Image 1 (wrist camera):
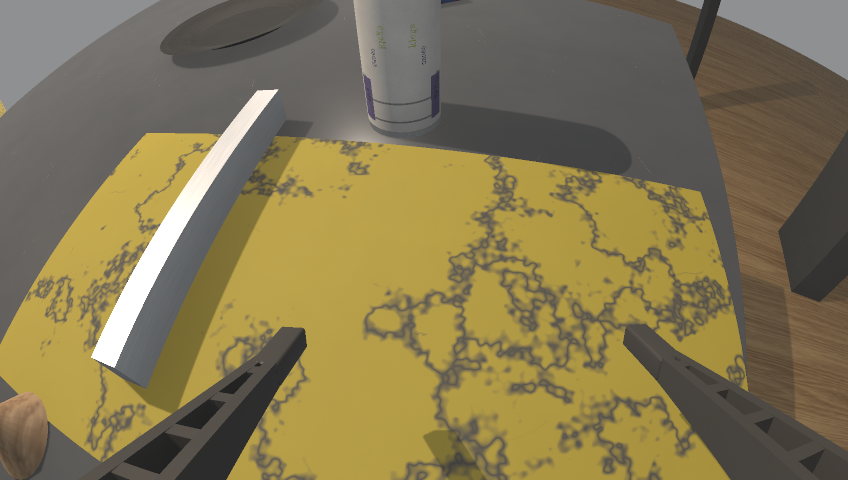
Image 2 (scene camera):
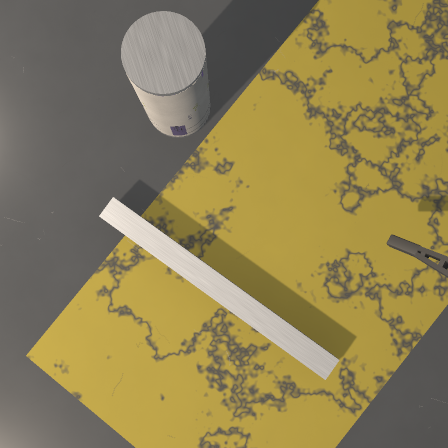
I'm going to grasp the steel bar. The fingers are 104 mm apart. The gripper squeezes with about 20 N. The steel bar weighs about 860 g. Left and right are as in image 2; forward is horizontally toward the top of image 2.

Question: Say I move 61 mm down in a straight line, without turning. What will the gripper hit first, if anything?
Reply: The table
